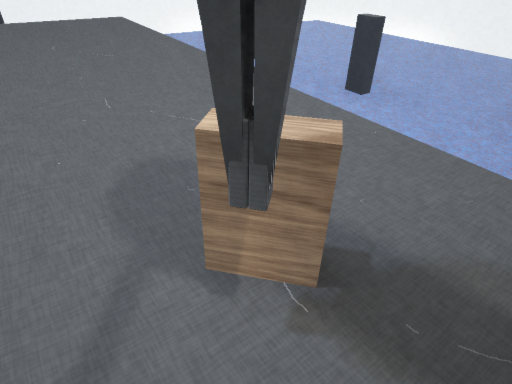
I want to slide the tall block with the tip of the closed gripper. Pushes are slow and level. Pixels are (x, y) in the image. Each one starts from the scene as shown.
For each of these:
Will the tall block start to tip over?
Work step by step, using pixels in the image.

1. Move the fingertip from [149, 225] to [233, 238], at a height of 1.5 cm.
Center of mass: [267, 202]
The push is 1.5 cm up, and the edge of the base is 3.2 cm past the center of mass.
Tipping takes table friction over about 2.1, and most tables have less.
Answer: No

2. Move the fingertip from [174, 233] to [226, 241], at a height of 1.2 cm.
Center of mass: [267, 202]
The push is 1.2 cm up, and the edge of the base is 3.2 cm past the center of mass.
Tipping takes table friction over about 2.7, and most tables have less.
Answer: No

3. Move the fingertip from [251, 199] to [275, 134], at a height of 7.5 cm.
Center of mass: [267, 202]
The push is 7.5 cm up, and the edge of the base is 1.3 cm past the center of mass.
Tipping takes table friction over about 0.2, and most tables have more.
Answer: Yes

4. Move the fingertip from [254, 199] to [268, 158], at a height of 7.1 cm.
Center of mass: [267, 202]
The push is 7.1 cm up, and the edge of the base is 1.3 cm past the center of mass.
Tipping takes table friction over about 0.2, and most tables have more.
Answer: Yes

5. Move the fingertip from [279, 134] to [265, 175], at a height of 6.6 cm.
Center of mass: [267, 202]
The push is 6.6 cm up, and the edge of the base is 1.3 cm past the center of mass.
Tipping takes table friction over about 0.2, and most tables have more.
Answer: Yes

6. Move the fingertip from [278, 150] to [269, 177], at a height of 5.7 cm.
Center of mass: [267, 202]
The push is 5.7 cm up, and the edge of the base is 1.3 cm past the center of mass.
Tipping takes table friction over about 0.2, and most tables have more.
Answer: Yes
